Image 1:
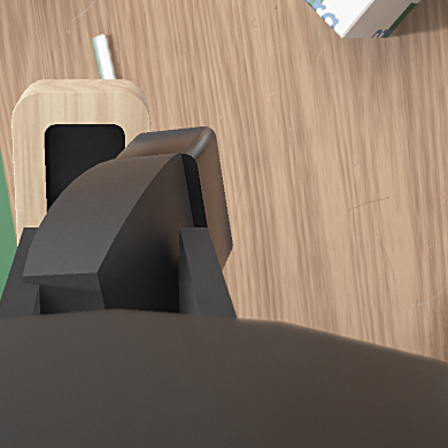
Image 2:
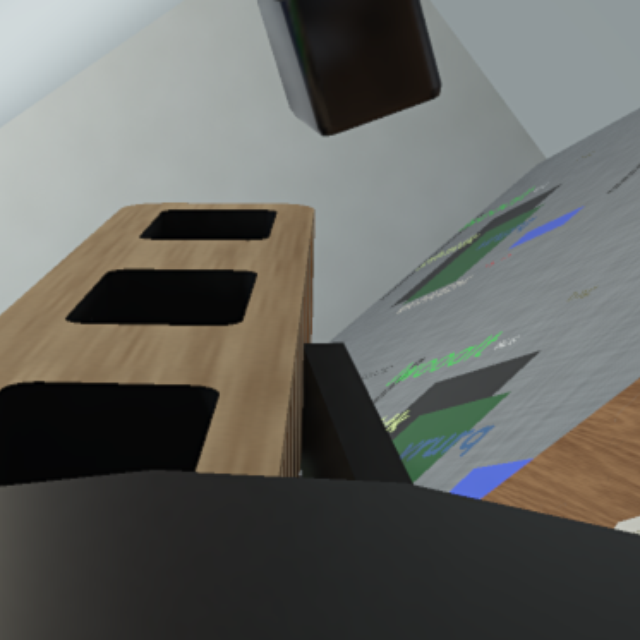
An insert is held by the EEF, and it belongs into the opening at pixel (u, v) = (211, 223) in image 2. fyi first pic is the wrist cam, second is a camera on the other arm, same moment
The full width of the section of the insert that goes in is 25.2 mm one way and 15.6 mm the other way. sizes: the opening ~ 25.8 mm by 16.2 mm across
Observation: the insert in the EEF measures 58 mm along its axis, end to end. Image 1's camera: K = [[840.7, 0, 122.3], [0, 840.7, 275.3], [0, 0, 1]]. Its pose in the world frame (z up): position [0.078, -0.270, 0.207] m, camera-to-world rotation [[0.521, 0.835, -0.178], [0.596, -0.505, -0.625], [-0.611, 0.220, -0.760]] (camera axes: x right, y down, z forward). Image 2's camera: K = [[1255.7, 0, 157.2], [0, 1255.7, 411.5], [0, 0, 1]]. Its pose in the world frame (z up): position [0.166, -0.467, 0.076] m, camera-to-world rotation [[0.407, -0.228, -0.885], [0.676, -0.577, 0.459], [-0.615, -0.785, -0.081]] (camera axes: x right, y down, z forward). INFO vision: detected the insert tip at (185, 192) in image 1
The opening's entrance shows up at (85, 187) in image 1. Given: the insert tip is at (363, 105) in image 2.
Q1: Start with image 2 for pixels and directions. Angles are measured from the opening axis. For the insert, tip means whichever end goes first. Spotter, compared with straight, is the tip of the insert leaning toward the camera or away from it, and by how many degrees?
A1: Away from the camera, 6°
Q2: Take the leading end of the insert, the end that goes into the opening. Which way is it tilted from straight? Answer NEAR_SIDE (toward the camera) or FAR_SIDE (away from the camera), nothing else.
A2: FAR_SIDE
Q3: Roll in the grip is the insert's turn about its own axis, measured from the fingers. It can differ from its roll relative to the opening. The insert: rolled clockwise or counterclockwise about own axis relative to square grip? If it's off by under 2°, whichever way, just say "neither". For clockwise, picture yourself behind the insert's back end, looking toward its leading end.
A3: counterclockwise
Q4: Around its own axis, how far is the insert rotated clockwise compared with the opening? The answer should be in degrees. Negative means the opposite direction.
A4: -11
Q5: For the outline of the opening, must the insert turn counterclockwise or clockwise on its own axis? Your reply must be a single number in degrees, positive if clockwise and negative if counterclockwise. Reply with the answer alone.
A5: 11
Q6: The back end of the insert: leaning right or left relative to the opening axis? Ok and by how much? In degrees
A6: left, 18°
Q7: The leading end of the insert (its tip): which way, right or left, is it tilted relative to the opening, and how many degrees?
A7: Right, 18°
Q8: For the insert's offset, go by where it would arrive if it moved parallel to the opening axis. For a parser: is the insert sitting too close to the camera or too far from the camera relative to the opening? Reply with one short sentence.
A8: It is too far from the camera.
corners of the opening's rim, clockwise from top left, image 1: (43, 124), (125, 123), (125, 246), (47, 246)
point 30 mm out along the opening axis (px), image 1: (79, 233)
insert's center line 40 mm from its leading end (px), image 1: (121, 290)
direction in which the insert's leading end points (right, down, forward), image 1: [0.30, -0.44, 0.85]
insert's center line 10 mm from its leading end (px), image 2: (341, 28)
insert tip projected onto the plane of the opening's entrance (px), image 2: (359, 220)
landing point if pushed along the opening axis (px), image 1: (179, 172)
